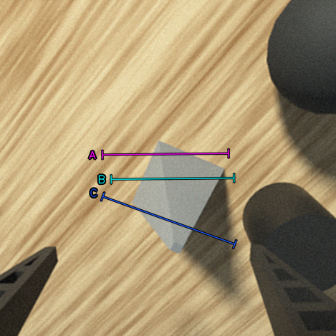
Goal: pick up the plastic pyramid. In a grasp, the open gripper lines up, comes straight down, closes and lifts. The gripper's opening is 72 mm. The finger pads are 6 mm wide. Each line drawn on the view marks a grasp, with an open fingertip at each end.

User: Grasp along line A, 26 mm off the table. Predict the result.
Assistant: The fingers miss it, and close on air.
